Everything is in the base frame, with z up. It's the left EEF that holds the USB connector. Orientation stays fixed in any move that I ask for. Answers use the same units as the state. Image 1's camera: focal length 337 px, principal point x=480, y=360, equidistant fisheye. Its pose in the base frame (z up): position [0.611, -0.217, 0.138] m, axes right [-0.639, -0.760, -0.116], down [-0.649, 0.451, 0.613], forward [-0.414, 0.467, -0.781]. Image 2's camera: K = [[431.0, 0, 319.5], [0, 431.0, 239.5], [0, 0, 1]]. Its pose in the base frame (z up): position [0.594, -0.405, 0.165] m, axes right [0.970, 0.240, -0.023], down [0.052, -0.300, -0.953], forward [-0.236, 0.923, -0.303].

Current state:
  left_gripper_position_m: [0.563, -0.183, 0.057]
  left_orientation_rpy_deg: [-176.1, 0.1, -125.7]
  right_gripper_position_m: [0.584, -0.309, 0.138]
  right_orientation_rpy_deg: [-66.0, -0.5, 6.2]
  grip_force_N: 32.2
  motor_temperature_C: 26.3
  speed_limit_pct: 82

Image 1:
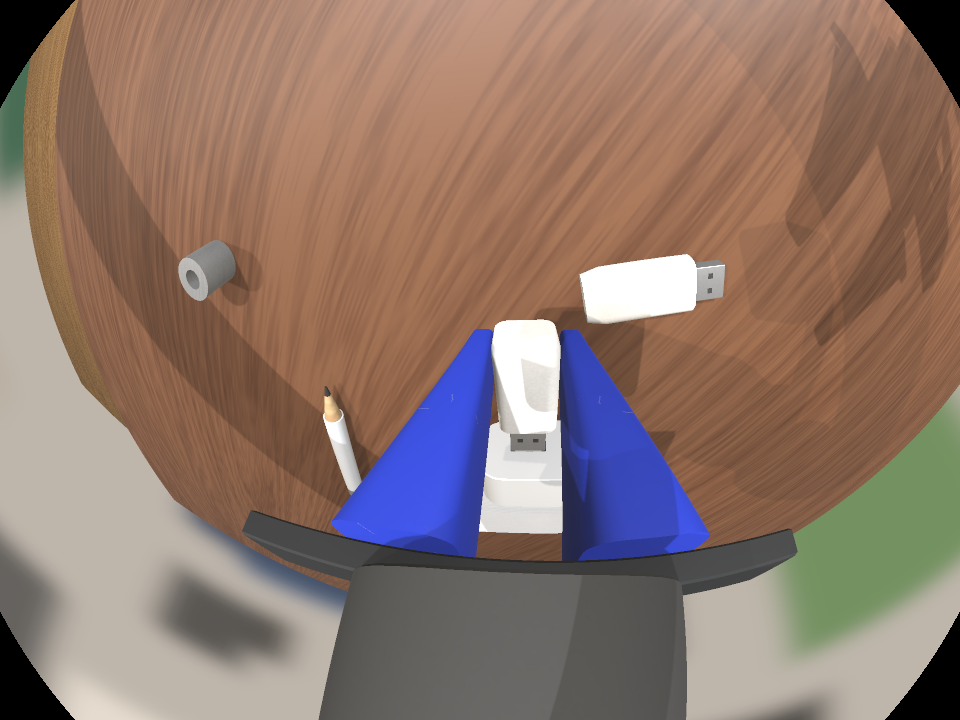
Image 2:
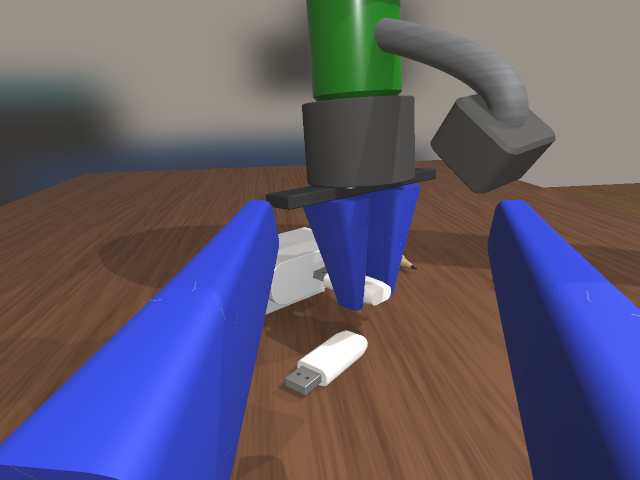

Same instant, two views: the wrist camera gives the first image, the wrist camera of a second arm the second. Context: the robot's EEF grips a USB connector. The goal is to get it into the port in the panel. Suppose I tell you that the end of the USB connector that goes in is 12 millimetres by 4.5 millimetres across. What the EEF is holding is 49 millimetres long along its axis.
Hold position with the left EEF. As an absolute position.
[0.563, -0.183, 0.057]
